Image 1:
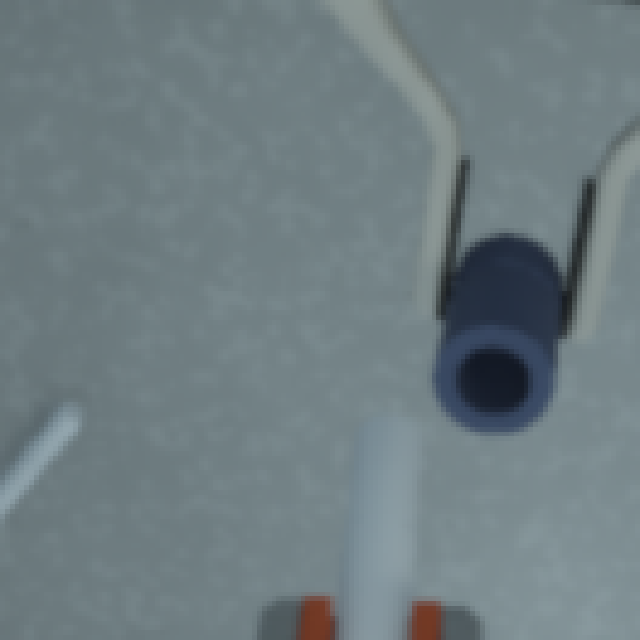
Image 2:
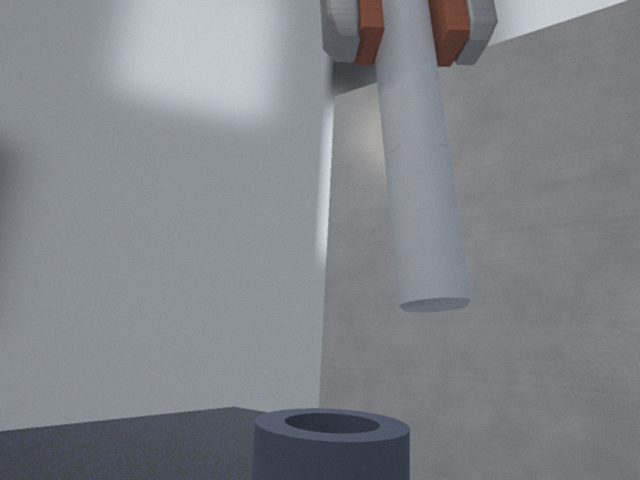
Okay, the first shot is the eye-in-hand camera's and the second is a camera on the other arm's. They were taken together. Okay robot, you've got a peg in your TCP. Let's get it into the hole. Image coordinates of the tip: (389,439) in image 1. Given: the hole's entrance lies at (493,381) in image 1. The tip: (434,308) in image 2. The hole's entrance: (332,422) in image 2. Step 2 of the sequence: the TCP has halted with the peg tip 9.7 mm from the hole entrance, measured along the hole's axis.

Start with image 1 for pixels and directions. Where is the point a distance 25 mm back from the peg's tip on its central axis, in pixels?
(374,618)
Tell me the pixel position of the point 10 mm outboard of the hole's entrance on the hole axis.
(485,431)
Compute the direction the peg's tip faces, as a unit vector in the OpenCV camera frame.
[0.03, -0.68, 0.73]
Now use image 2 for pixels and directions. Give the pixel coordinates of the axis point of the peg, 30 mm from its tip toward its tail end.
(402,38)
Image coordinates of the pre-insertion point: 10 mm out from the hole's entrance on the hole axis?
(336,298)
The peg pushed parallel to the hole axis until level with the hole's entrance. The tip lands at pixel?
(435,420)
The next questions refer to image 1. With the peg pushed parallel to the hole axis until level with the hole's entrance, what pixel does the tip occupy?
(401,391)
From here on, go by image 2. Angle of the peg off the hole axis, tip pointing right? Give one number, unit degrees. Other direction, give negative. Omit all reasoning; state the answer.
6
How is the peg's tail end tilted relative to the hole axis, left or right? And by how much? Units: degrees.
left, 6 degrees
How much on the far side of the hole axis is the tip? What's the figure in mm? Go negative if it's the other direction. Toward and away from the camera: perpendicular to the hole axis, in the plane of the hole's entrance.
4.1
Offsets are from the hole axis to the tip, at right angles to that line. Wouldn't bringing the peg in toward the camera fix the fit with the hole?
Yes
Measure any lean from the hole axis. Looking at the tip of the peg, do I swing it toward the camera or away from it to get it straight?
Away
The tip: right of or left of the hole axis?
right
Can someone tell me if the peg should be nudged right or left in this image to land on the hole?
It should be nudged left.
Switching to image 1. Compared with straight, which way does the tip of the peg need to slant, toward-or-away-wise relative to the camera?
Away from the camera
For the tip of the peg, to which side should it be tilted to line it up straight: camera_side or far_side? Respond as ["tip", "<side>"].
["tip", "far_side"]
